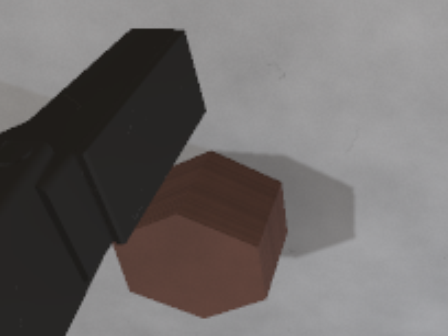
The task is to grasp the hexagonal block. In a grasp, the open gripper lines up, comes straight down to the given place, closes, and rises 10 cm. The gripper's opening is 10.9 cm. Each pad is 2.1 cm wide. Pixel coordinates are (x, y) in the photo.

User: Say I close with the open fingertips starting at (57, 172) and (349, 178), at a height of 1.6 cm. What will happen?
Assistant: It slips out as the fingers close.
